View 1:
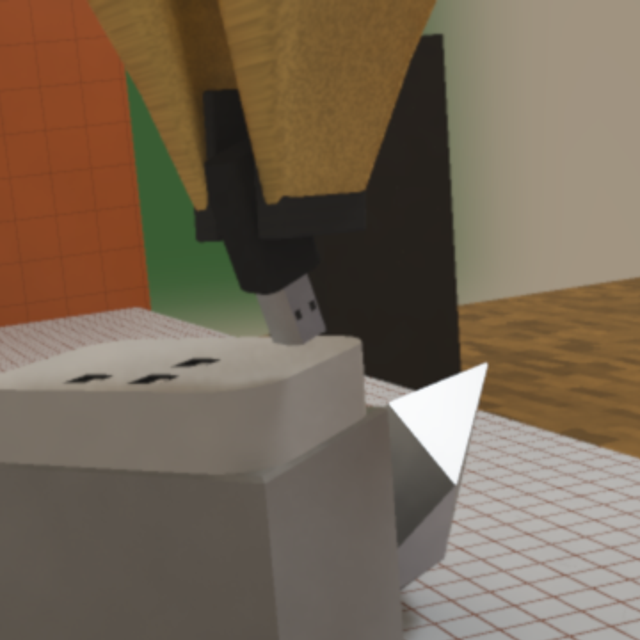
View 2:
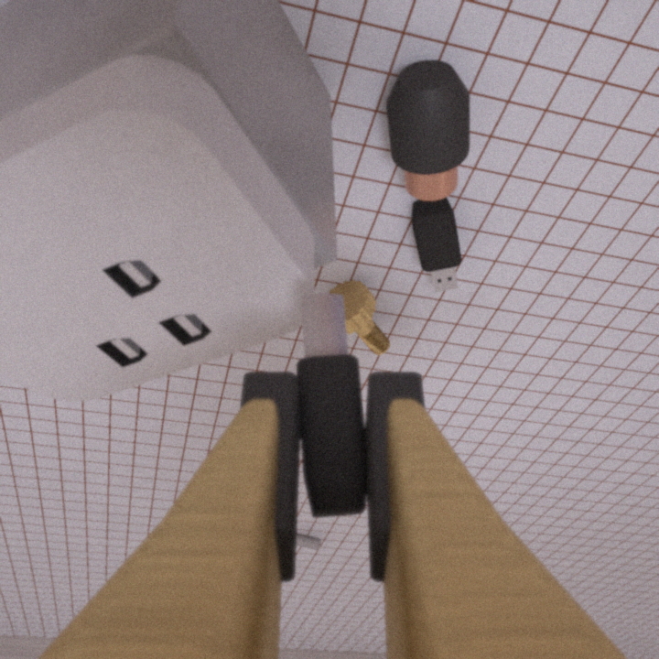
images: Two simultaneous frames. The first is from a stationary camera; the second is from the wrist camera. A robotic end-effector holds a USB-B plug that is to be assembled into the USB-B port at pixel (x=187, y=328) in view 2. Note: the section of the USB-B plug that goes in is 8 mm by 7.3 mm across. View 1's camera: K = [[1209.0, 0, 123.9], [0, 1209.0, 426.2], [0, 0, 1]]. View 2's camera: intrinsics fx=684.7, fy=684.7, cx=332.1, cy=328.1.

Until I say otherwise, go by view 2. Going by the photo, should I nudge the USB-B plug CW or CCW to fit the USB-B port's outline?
Nudge it 26° CCW.

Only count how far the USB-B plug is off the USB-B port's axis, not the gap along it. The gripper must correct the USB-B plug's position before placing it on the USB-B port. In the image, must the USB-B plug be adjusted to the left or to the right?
To the left

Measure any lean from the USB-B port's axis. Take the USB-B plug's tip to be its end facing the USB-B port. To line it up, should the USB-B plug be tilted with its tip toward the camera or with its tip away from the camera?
Tilt it 19° with its tip away from the camera.

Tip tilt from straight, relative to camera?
19° toward the camera.

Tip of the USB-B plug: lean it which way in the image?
Right

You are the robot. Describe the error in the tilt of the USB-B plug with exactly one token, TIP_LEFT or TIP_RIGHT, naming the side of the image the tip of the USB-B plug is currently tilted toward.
TIP_LEFT

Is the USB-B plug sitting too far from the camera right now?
No
